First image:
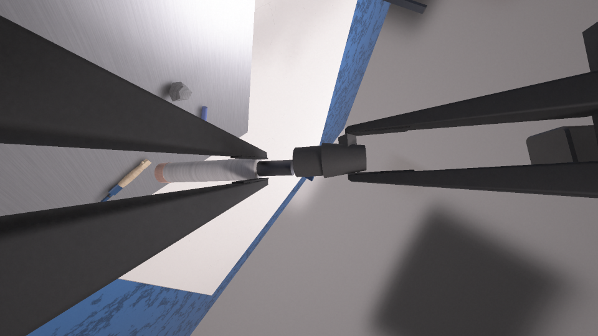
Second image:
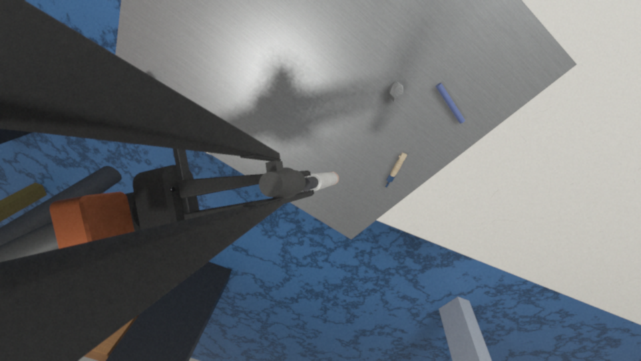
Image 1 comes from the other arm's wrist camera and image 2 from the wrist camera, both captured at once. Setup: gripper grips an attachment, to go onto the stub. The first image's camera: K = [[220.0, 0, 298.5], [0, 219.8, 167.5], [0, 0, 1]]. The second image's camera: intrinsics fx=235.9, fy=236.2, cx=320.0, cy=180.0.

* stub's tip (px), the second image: (303, 184)

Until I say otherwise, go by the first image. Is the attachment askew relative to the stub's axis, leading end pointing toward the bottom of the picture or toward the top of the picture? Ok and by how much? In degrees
1° down

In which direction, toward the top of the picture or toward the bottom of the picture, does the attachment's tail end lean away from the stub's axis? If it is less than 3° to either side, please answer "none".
none

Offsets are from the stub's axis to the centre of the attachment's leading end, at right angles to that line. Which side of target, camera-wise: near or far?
Near.
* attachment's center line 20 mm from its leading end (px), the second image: (284, 183)
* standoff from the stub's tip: 4.1 mm
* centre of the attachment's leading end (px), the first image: (296, 162)
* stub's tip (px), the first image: (292, 167)
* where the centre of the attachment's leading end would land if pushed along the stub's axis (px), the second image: (295, 181)
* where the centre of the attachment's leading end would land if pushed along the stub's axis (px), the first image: (289, 162)
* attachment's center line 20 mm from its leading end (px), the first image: (328, 160)
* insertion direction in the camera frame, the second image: [0.26, -0.05, 0.96]
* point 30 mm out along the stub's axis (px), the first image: (339, 165)
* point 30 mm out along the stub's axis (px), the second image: (288, 187)
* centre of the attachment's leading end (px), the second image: (293, 182)

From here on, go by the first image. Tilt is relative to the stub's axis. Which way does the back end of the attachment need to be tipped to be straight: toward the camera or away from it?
The back end needs to be tipped toward the camera.

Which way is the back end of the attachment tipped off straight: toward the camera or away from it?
The back end is tipped away from the camera.

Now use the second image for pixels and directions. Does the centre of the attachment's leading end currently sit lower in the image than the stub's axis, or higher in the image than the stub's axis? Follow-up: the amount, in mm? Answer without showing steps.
3.1 mm higher

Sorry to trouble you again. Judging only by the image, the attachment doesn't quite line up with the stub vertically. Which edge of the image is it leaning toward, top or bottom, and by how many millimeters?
Top, 3.1 mm

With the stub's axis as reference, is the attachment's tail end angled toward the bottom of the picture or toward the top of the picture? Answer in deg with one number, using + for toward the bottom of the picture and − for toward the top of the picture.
-1
